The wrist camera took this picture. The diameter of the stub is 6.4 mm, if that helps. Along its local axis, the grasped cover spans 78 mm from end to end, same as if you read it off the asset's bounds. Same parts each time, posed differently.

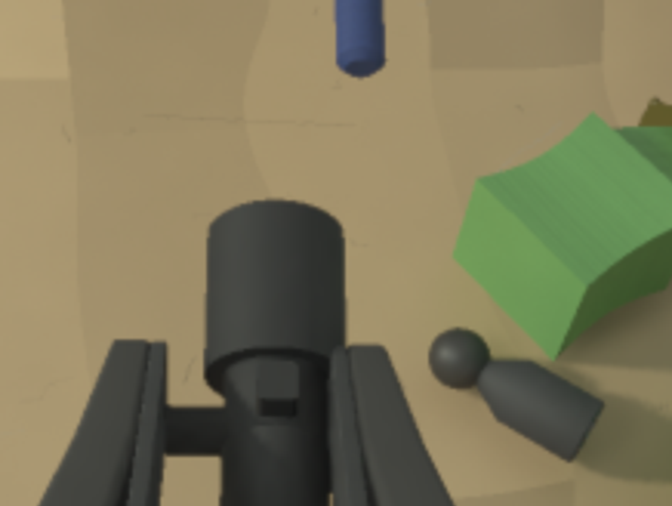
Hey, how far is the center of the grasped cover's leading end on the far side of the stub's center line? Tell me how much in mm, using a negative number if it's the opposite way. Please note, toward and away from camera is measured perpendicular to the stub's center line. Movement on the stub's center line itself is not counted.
-1.8
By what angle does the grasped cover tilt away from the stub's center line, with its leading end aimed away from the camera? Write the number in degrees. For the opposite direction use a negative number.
0
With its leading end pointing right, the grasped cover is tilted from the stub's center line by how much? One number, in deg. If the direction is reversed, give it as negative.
0
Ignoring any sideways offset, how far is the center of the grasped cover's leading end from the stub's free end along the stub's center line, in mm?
25.4 mm

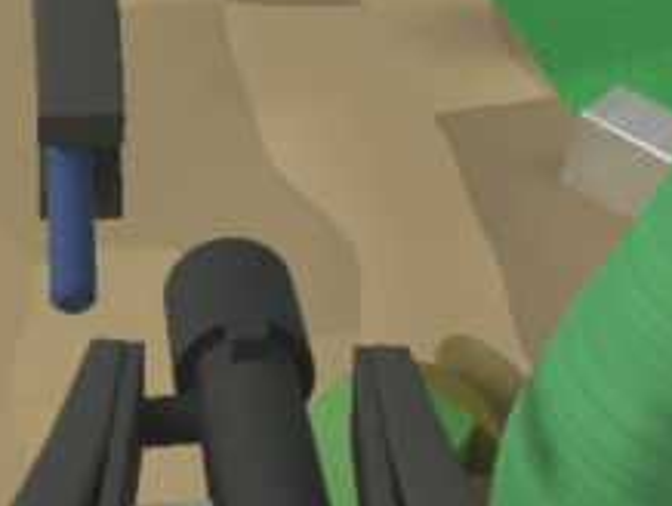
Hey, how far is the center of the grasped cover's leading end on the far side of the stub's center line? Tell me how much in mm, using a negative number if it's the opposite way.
-7.0
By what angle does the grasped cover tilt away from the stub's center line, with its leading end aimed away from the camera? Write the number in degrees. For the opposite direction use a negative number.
18
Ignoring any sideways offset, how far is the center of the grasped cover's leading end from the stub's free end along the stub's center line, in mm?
5.9 mm
